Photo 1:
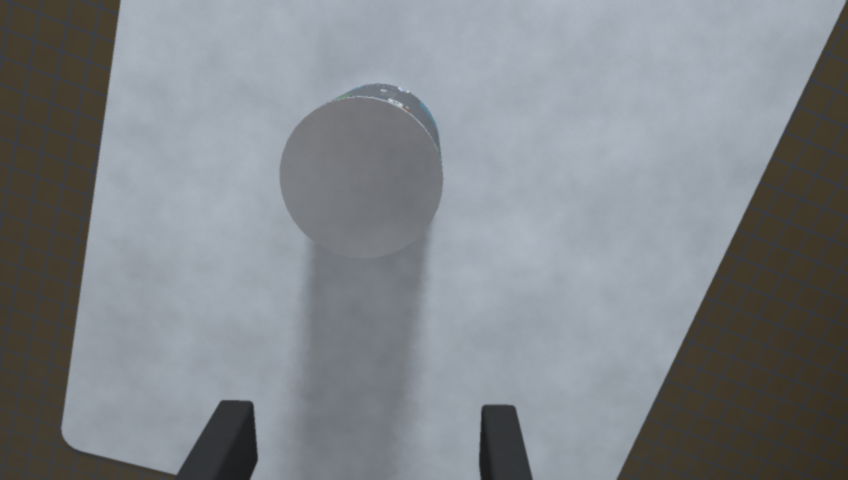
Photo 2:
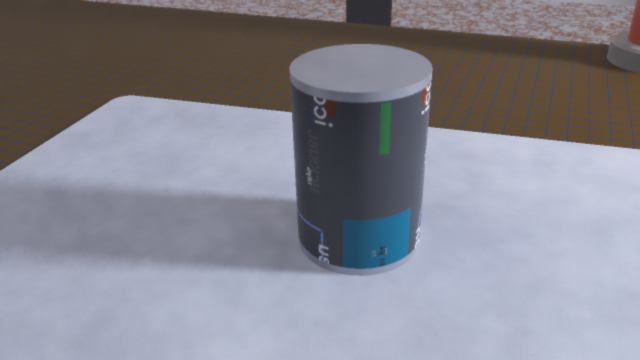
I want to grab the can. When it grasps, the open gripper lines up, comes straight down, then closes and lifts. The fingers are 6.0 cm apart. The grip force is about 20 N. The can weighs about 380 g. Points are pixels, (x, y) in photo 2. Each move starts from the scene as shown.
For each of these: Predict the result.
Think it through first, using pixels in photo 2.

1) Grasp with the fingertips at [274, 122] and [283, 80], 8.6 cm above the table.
Way in: clear.
The fingers overlap it by 2.4 cm from their tips.
They only catch its edge, so the first finger pushes it aside.
Answer: A finger catches its edge, and pushes it aside.

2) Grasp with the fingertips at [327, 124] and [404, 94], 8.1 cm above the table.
Way in: a finger hits the can at [325, 81].
Answer: A finger hits the can on the way in.
